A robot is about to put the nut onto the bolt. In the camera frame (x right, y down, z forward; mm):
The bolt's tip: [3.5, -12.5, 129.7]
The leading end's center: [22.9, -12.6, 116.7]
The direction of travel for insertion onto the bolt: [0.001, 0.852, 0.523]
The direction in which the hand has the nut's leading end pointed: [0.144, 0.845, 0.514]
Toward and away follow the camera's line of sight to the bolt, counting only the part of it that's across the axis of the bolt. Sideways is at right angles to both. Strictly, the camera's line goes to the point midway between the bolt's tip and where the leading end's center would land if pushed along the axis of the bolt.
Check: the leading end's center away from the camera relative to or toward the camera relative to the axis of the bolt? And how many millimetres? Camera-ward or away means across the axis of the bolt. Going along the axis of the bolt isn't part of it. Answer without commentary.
8.6 mm toward
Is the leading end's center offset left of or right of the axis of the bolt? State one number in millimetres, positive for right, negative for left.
20.6
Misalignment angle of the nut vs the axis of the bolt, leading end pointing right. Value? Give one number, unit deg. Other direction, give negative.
8
